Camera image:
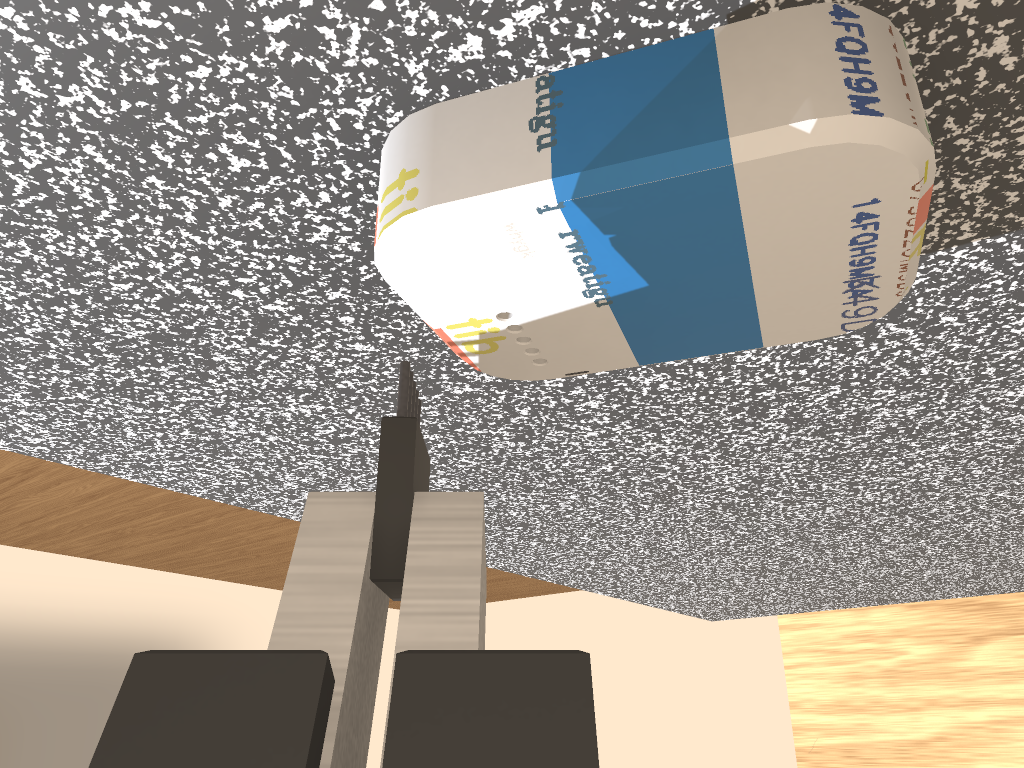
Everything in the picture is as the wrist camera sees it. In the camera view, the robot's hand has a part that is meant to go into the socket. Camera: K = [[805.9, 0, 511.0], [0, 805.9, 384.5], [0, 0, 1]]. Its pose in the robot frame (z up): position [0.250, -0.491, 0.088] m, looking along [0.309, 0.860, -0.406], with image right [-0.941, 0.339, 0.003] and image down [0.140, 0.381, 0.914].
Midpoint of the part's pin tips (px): (411, 382)
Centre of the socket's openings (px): (523, 340)
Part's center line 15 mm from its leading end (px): (405, 485)
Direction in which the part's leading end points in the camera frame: [0.01, -0.93, 0.37]
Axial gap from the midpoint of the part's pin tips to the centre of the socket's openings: 2.0 mm
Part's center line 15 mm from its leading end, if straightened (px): (406, 484)
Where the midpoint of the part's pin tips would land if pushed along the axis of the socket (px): (412, 369)
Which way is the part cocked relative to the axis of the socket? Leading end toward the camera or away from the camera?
Toward
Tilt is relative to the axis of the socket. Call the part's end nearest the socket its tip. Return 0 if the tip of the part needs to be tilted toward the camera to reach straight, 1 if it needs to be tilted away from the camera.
1
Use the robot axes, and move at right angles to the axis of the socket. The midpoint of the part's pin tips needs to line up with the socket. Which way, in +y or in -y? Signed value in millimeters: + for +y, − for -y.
-3.0
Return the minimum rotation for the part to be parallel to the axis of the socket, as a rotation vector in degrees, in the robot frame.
[2, -1, 0]
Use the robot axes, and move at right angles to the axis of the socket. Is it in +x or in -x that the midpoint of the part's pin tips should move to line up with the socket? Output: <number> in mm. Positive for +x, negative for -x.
-17.9
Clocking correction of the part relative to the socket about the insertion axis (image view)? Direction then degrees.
CCW 20 deg
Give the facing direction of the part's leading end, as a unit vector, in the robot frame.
[-0.02, -0.03, -1.00]
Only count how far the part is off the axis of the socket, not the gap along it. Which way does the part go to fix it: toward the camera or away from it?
Toward the camera, 9.9 mm.
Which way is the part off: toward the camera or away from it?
Away from the camera, 9.9 mm.
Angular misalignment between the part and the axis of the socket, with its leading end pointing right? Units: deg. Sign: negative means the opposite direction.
1
